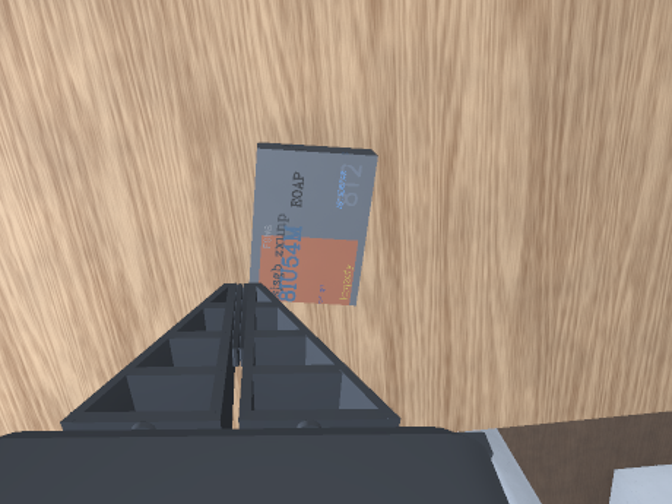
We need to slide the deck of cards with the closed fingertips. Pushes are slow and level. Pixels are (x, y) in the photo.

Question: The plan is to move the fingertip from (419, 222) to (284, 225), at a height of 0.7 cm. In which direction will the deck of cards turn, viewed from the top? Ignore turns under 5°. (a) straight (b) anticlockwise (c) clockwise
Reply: a
